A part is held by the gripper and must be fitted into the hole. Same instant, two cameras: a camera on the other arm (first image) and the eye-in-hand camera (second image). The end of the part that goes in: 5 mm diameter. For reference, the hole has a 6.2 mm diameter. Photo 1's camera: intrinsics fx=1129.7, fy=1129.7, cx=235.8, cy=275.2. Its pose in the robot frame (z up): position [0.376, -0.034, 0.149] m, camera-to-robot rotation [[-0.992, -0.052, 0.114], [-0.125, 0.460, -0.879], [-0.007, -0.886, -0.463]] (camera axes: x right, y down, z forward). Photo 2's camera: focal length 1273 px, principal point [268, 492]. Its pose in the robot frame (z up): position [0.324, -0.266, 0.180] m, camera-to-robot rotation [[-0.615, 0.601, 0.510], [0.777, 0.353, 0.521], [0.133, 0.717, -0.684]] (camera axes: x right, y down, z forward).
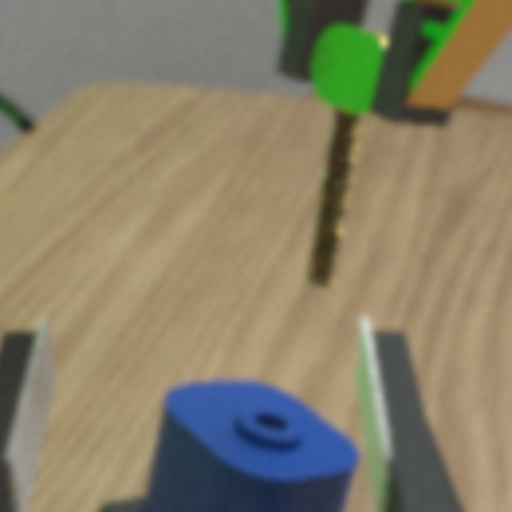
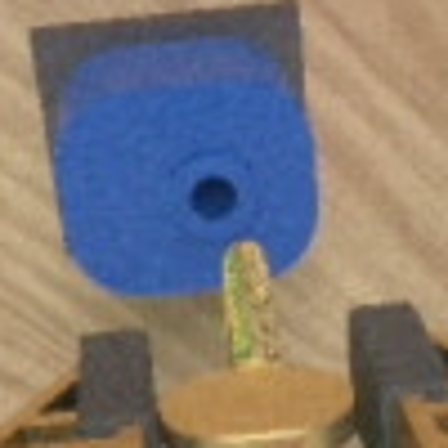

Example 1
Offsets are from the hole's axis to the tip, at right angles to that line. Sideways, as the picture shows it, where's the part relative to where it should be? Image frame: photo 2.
Too far right
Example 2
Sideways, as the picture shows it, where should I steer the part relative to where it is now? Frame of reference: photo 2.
Further left
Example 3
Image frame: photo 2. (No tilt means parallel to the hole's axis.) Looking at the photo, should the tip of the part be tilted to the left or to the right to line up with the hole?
To the left.
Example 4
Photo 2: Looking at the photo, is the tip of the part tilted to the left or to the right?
To the right.
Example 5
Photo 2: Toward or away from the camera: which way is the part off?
Toward the camera
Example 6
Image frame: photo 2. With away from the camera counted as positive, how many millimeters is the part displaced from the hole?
-1.2 mm
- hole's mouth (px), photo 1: [271, 421]
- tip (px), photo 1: [318, 283]
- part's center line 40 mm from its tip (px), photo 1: [360, 41]
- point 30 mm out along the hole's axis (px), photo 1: [310, 261]
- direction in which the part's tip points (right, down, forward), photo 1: [-0.14, 0.95, 0.29]
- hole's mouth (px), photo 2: [214, 199]
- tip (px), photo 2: [245, 260]
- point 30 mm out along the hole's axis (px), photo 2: [235, 284]
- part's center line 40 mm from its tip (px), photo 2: [260, 438]
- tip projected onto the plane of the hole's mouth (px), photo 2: [225, 187]
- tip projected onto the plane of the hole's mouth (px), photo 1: [283, 424]
